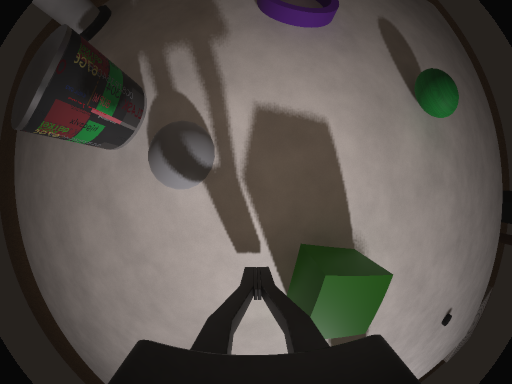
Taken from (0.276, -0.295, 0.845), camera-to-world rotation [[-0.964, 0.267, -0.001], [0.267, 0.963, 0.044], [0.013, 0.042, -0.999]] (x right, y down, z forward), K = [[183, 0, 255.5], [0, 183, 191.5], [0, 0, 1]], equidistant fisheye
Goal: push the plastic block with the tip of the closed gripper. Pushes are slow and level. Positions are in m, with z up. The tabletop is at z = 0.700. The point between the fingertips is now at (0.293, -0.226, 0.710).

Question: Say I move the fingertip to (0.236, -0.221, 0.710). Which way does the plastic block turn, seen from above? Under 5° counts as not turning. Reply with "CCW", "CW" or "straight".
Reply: CW

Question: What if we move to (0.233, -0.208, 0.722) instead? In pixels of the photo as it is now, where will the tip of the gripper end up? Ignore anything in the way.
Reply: (335, 275)

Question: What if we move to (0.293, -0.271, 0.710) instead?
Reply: (240, 220)

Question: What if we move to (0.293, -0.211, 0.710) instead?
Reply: (261, 286)

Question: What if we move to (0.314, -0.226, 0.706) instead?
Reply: (232, 275)

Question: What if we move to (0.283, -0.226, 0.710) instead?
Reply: (267, 269)

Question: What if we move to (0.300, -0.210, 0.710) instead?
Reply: (253, 290)
